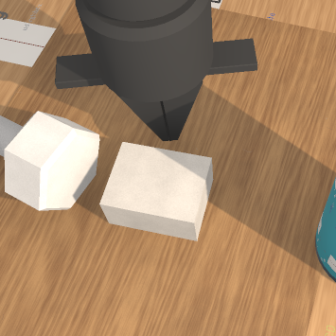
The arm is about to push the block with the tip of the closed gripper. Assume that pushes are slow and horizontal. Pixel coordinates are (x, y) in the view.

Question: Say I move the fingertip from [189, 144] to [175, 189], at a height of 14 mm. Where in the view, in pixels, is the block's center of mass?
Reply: [159, 191]

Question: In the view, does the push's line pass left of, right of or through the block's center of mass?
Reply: Right of it

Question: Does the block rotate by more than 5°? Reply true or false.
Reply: true
